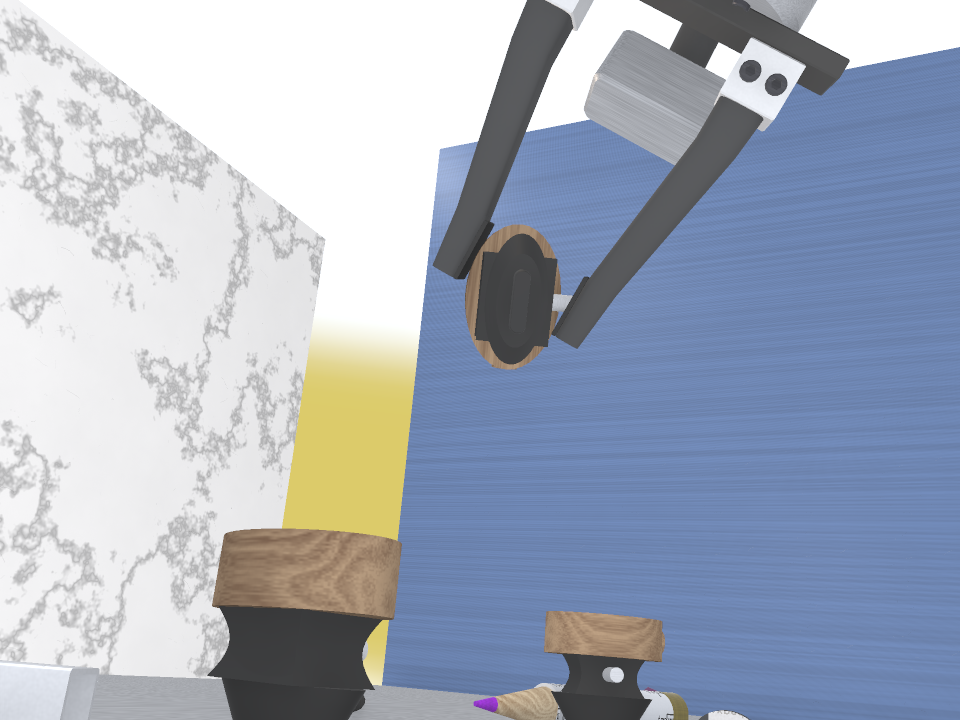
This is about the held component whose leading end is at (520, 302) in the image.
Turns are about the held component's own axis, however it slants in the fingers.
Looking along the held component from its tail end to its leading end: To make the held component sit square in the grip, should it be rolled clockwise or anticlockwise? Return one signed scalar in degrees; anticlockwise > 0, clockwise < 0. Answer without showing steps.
24
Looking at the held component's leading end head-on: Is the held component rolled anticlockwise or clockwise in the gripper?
anticlockwise
